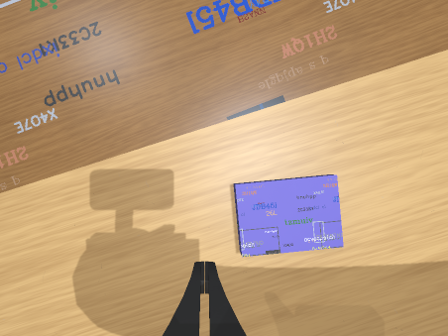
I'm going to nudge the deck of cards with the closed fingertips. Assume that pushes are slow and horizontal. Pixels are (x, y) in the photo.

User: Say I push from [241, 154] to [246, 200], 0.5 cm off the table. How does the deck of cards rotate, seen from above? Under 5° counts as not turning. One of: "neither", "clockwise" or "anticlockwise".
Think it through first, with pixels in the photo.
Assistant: In the photo, it goes mostly down.
The center of mass is at [286, 214].
The push's line passes left of the center of mass.
Pushing down, left of the center of mass, turns it counterclockwise.
Answer: anticlockwise
